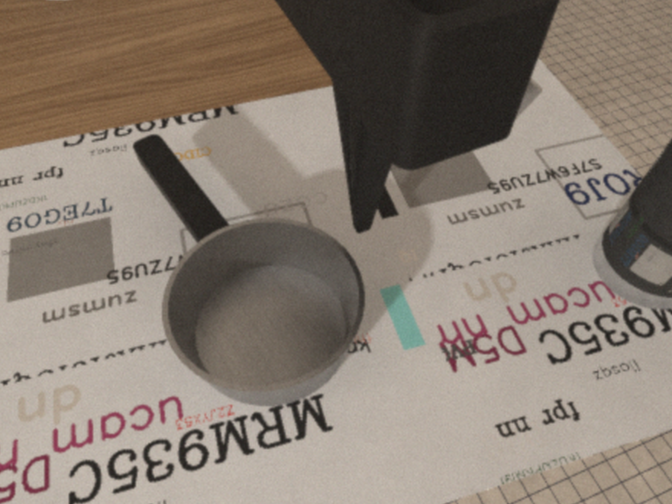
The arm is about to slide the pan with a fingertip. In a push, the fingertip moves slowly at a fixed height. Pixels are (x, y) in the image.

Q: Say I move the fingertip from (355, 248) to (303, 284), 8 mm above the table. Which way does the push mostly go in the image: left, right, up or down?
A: left

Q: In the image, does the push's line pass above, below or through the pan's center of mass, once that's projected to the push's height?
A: Through it

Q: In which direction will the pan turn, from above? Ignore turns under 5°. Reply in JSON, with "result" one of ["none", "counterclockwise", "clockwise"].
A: {"result": "none"}
